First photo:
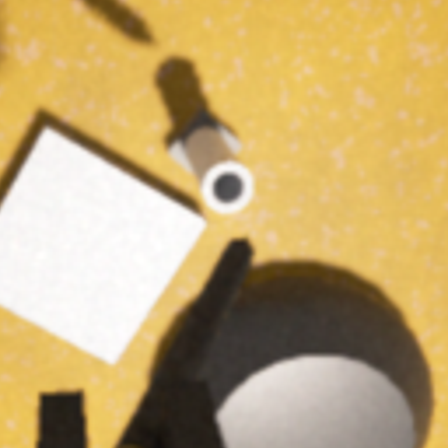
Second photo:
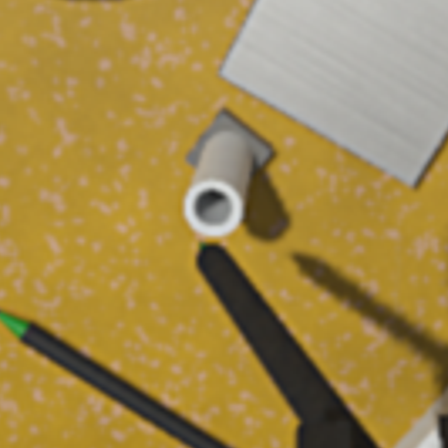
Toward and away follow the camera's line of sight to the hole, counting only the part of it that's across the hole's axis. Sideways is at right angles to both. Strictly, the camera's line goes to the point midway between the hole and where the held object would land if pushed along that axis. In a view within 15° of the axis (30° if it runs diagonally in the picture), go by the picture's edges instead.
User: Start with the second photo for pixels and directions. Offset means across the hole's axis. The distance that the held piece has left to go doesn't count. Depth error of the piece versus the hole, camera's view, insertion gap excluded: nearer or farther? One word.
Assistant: nearer

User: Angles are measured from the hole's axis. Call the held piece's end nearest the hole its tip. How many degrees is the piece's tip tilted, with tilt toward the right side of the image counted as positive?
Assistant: -17°

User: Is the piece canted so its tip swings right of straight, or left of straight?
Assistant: Left

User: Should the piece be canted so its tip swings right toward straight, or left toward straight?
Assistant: Right

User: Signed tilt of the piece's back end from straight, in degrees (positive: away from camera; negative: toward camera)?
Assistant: -6°

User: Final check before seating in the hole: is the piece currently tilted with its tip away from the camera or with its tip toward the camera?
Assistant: It is tilted with its tip 6° away from the camera.
